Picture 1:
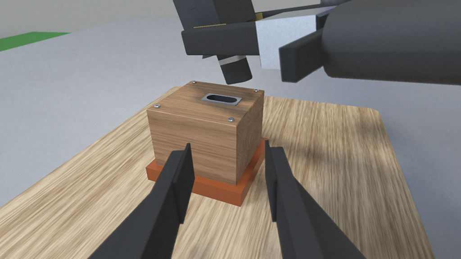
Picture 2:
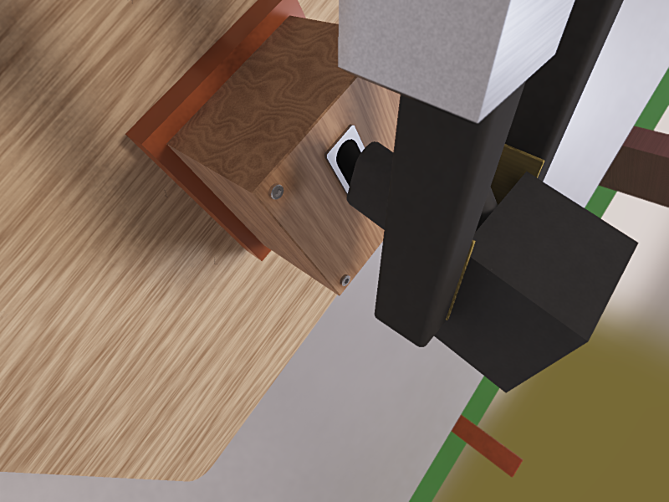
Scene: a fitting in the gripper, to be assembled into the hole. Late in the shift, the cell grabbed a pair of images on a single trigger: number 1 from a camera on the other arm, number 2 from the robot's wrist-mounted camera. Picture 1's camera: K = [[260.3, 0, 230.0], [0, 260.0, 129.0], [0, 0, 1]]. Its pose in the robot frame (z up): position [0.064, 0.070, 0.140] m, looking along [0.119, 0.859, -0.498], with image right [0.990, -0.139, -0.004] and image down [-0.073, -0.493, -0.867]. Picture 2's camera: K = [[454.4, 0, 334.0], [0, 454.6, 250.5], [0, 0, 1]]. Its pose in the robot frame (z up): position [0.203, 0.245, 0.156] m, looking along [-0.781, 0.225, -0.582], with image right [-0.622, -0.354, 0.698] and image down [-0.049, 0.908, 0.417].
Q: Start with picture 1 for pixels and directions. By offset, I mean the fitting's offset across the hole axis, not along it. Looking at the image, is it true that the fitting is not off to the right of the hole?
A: No

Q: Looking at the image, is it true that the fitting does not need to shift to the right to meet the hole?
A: Yes

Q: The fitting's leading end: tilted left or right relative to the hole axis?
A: right

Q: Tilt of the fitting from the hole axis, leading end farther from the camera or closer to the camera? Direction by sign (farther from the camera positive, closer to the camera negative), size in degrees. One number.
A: -10.5

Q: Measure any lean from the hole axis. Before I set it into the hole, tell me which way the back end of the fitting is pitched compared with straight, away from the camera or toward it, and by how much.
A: Away from the camera by 10.5°

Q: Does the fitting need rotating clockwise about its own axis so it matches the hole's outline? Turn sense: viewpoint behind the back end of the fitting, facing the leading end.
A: no

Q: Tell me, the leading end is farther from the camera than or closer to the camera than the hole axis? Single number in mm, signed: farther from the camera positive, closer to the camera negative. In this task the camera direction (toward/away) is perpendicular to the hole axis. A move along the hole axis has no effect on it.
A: 1.4

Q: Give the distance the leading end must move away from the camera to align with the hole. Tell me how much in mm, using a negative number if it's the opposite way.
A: -1.4
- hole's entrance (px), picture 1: (221, 98)
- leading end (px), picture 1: (239, 81)
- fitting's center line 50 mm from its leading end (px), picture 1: (215, 11)
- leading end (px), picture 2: (360, 172)
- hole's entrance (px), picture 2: (354, 169)
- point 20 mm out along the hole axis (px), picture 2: (402, 189)
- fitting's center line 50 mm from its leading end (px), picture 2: (508, 278)
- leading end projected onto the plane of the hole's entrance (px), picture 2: (329, 159)
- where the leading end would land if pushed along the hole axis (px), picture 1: (239, 97)
